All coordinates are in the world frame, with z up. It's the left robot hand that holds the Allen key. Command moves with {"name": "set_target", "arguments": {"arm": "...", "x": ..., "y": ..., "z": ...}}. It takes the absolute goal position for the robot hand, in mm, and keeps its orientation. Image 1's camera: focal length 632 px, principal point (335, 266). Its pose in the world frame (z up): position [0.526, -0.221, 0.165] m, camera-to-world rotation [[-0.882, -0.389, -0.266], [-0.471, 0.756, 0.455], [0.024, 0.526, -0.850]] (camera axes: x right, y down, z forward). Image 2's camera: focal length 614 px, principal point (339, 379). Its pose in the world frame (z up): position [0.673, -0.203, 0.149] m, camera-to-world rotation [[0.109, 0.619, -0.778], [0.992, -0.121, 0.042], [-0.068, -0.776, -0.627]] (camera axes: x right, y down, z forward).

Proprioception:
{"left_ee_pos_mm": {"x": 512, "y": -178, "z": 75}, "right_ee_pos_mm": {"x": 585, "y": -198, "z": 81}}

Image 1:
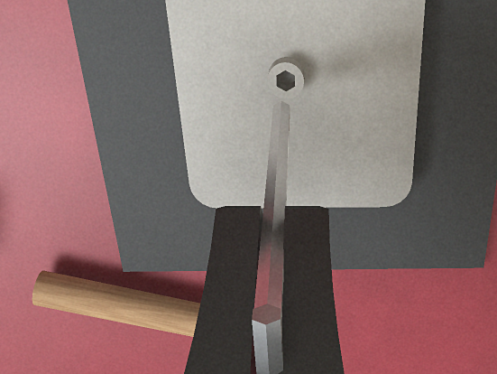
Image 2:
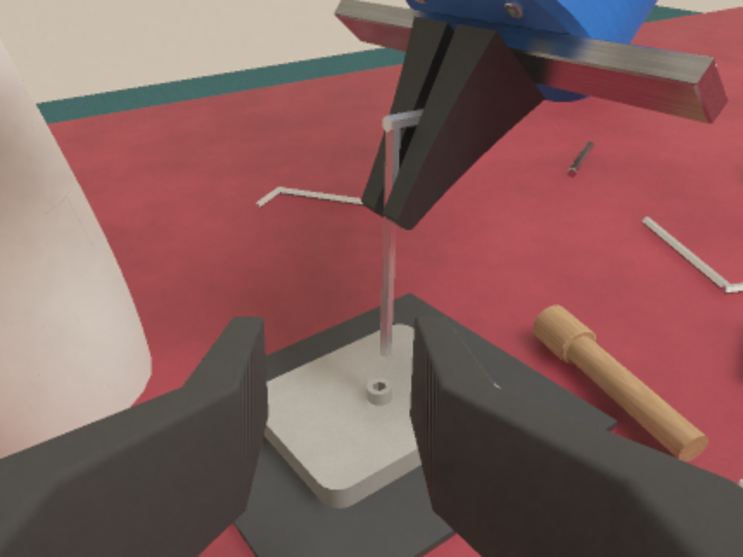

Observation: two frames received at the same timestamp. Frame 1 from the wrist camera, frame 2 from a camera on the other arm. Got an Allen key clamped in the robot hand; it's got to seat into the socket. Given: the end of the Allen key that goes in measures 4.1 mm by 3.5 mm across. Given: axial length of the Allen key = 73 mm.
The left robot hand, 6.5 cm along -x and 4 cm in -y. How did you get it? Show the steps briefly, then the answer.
Now at {"x": 512, "y": -178, "z": 75}
Move by {"x": -65, "y": -40, "z": 0}
x: 512 - 65 = 447
y: -178 - 40 = -218
z: 75 + 0 = 75
So: {"name": "set_target", "arguments": {"arm": "left", "x": 447, "y": -218, "z": 75}}
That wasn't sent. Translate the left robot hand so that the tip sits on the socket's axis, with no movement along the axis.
{"name": "set_target", "arguments": {"arm": "left", "x": 513, "y": -181, "z": 75}}
